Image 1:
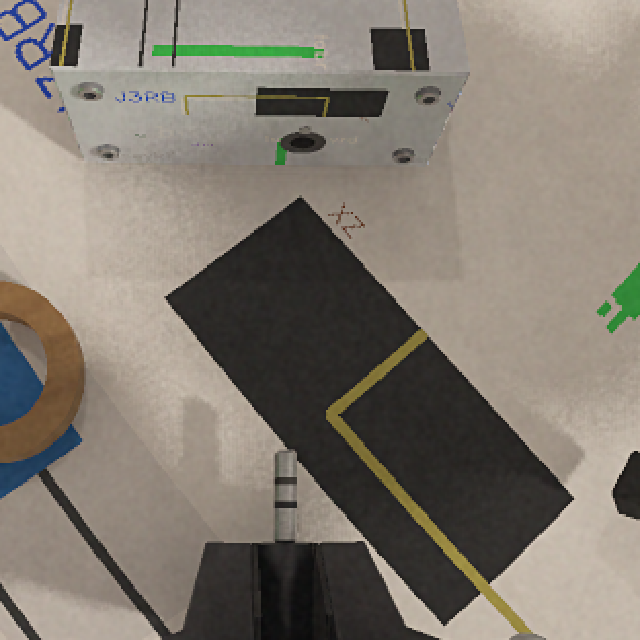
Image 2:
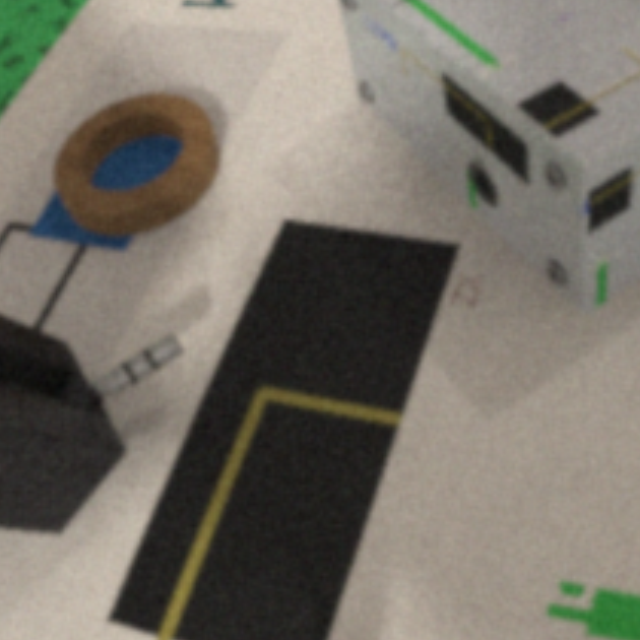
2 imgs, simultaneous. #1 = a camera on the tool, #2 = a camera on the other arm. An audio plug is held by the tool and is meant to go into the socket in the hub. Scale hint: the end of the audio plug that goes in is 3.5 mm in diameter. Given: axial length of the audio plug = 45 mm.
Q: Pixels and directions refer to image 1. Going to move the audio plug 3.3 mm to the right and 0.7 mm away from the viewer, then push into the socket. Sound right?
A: Yes. It's already straight, so go ahead.
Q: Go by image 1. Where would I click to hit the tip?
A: (285, 450)
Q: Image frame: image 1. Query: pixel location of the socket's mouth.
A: (302, 142)
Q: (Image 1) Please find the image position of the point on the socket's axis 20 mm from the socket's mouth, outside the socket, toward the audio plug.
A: (305, 253)
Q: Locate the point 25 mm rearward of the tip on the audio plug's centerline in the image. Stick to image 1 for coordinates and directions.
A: (284, 615)
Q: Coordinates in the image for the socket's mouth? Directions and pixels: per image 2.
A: (483, 183)
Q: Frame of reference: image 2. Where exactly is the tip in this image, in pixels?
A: (178, 342)
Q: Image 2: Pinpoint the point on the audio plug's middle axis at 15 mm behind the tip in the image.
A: (90, 398)
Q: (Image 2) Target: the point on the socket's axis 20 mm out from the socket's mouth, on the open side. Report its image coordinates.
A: (373, 248)
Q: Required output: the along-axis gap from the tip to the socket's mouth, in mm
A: 51.4 mm
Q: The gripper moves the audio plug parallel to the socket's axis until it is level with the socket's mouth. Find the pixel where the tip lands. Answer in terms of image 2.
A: (470, 169)
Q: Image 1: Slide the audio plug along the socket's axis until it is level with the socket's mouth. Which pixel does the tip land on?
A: (283, 141)
